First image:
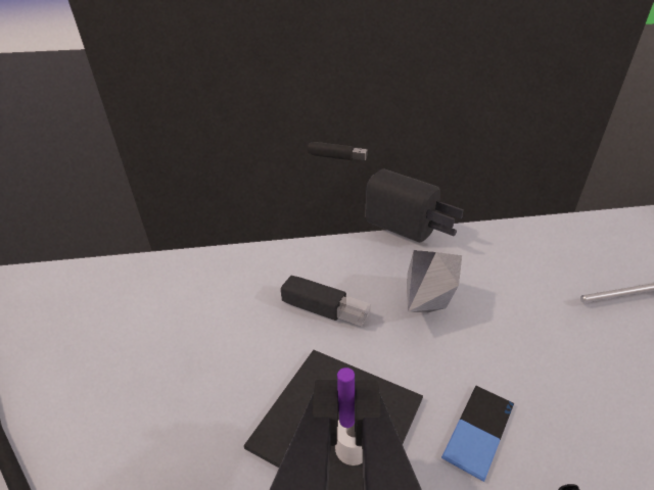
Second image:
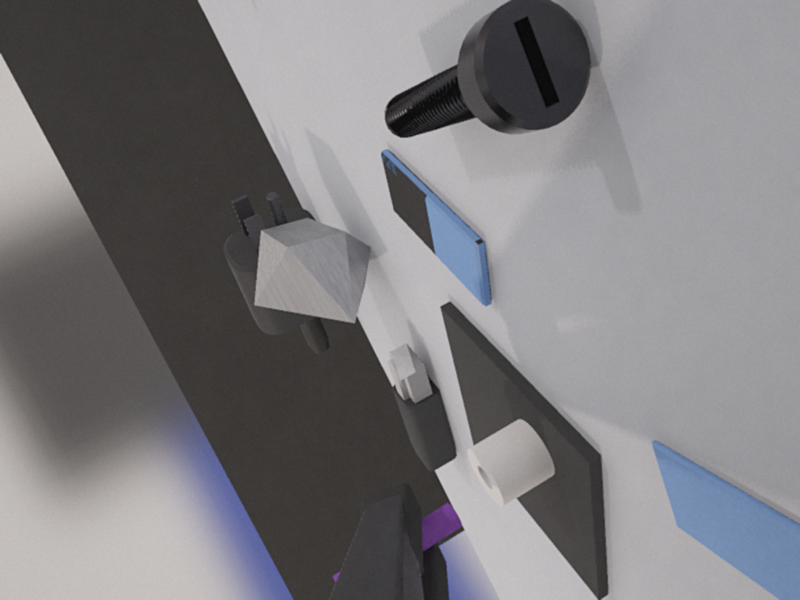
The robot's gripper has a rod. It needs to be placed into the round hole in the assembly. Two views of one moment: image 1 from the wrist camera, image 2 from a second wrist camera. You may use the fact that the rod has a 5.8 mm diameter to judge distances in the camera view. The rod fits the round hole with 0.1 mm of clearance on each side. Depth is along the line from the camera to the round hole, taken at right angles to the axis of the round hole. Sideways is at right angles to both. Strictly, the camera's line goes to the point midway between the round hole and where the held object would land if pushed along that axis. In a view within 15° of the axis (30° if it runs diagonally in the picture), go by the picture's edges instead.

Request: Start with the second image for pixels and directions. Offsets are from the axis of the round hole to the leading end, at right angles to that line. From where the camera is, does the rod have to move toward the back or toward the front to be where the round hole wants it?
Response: back

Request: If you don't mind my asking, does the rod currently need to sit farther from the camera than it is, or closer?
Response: farther

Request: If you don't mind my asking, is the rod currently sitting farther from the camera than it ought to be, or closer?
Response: closer

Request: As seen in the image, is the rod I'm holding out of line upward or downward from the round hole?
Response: downward

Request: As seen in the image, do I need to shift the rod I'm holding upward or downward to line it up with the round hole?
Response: upward
